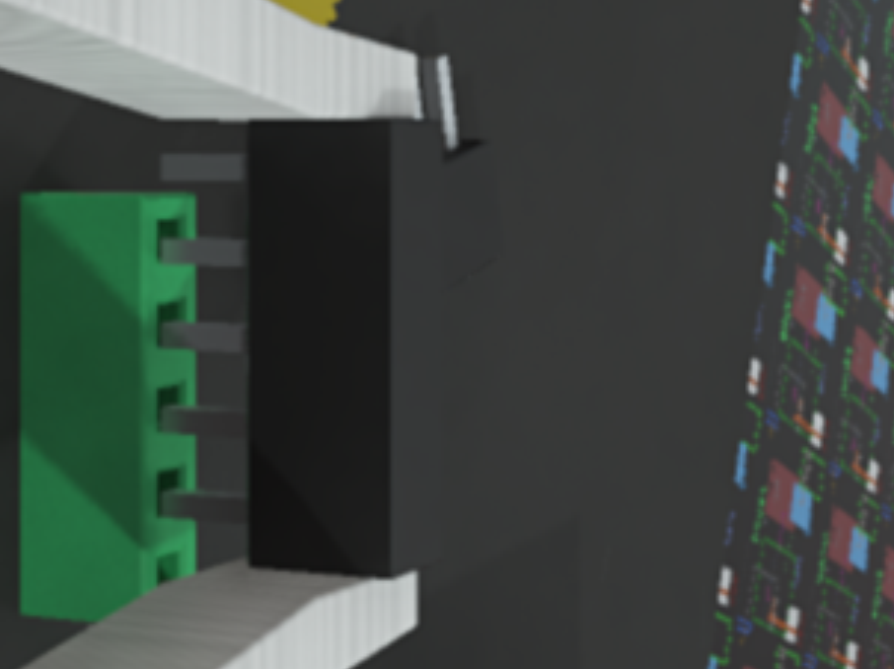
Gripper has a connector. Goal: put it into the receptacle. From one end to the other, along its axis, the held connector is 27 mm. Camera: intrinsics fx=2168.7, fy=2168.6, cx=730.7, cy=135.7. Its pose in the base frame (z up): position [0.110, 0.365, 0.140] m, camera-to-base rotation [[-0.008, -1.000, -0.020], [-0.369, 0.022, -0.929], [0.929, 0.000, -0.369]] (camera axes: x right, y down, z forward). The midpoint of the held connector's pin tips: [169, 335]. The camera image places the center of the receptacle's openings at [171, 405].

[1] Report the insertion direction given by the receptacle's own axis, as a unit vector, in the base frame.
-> [0.00, 0.00, -1.00]
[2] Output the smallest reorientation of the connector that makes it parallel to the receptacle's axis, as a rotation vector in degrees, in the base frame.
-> [0, 0, 0]
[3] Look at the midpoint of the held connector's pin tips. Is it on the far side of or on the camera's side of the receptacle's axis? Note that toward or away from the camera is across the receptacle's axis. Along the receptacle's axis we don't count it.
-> Camera's side
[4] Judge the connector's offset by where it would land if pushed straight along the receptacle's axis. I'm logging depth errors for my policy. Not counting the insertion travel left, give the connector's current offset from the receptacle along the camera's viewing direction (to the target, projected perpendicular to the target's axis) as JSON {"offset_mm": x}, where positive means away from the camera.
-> {"offset_mm": -1.4}
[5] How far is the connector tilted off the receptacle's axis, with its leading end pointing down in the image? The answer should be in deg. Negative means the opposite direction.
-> 0
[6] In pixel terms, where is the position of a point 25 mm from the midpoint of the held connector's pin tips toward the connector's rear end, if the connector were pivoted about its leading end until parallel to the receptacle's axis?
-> [398, 344]
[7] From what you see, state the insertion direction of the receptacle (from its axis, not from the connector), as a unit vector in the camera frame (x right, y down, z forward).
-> [-0.93, 0.00, 0.37]
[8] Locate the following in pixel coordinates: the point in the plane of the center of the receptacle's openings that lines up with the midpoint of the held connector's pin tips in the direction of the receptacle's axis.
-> [167, 335]
